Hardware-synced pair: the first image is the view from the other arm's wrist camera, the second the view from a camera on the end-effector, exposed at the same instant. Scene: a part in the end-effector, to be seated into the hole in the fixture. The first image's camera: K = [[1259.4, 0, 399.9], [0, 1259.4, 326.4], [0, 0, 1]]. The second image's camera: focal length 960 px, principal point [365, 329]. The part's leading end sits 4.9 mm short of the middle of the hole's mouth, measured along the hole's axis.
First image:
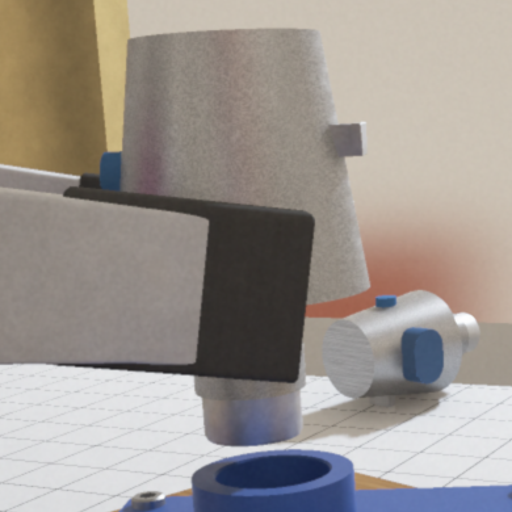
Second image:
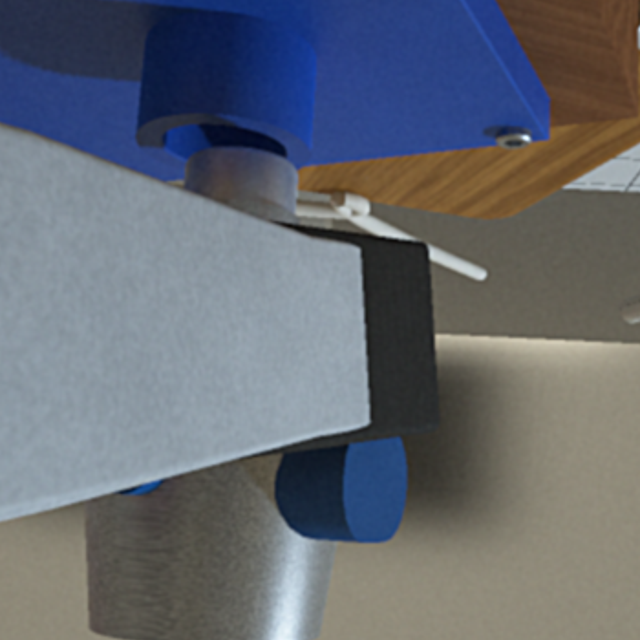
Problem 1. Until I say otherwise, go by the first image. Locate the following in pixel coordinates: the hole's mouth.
[272, 471]
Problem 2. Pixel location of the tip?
[254, 434]
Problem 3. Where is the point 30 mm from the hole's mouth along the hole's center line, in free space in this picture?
[260, 294]
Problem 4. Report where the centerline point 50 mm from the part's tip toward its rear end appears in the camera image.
[232, 141]
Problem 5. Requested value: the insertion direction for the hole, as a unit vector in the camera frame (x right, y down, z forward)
[0.05, 0.98, 0.17]
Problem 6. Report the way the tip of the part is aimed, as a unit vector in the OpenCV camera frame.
[0.05, 0.98, 0.17]
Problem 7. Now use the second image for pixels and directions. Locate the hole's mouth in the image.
[224, 149]
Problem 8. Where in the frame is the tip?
[242, 166]
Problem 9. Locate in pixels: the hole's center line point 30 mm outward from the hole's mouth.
[209, 336]
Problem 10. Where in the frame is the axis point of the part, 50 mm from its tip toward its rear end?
[216, 504]
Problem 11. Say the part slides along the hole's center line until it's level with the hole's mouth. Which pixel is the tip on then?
[244, 135]
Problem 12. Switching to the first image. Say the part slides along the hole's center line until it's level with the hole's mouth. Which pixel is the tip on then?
[256, 462]
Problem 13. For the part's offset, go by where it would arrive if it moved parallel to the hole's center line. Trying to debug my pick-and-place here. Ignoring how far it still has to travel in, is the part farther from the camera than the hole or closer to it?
Farther
